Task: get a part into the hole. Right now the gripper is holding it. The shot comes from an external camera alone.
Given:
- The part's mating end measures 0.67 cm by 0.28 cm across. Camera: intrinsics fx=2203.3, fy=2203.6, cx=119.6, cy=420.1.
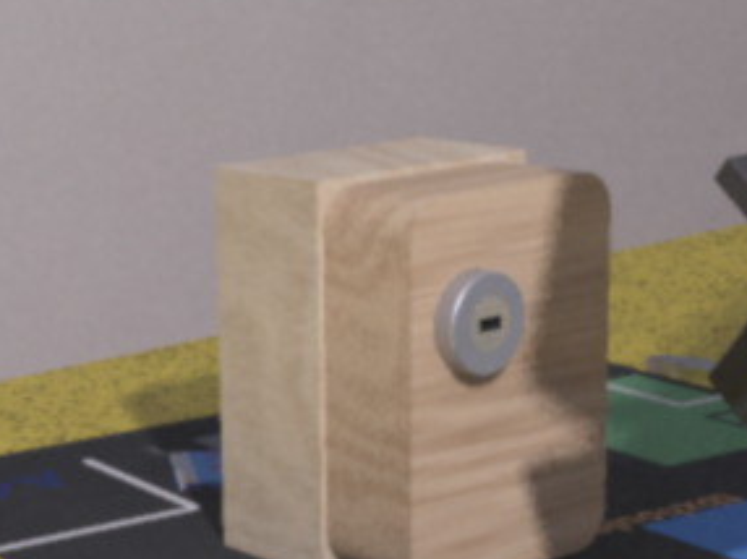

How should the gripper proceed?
Swing the part's rear end 3 degrees toward the bottom of the picture and 4 degrees to the near side, pivoting on its tip. Turn it 3 degrees clockwise, as seen from its rear end. Shift the part 1.3 mm toward the top of the picture and 6.5 mm to the near side. Then slide it straight in.
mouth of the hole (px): (489, 324)
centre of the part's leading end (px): (648, 363)
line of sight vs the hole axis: 47 degrees
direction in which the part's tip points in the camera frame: [-0.66, -0.14, 0.74]
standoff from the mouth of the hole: 41.5 mm
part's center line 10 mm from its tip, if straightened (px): (685, 370)
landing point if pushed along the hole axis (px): (507, 333)
